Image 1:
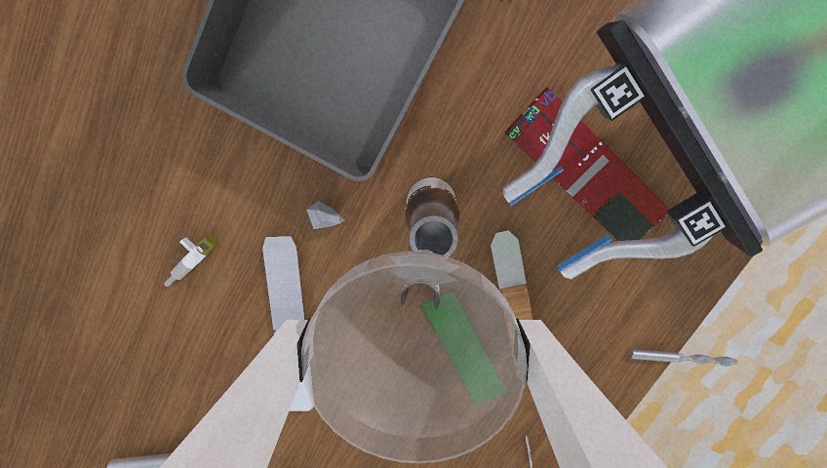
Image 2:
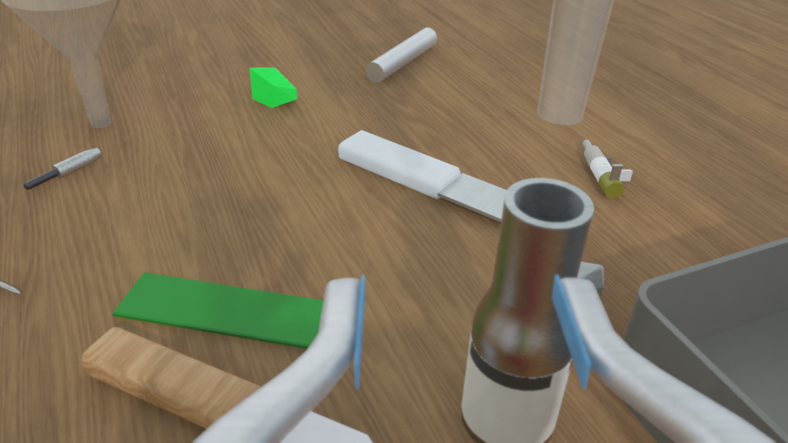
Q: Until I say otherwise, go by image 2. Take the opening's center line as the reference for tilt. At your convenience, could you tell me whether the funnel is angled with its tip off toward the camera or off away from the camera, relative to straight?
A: Toward
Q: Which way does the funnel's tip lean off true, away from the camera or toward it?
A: Toward
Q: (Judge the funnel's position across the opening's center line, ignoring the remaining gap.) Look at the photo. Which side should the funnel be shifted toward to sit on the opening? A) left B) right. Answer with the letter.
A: B
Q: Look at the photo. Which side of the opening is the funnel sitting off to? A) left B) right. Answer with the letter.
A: A
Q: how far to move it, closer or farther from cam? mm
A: closer, 6 mm
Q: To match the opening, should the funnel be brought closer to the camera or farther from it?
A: Closer
